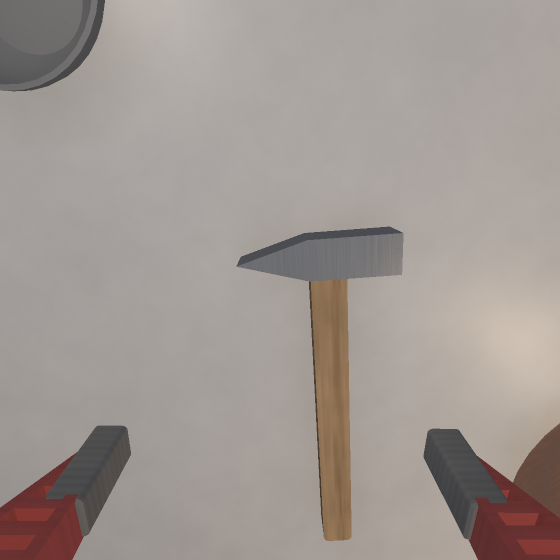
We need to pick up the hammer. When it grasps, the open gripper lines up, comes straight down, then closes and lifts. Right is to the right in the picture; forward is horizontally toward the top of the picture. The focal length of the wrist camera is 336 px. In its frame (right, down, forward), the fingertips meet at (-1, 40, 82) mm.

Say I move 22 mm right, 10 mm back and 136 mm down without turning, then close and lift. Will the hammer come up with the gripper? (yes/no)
no

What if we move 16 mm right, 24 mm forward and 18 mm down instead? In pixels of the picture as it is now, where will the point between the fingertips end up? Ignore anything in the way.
(337, 319)

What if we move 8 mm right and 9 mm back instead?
(308, 469)

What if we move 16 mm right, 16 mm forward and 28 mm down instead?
(331, 330)

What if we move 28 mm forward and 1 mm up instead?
(277, 341)

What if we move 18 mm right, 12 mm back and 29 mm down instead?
(331, 404)

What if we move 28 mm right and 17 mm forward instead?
(400, 383)

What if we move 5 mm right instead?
(298, 441)
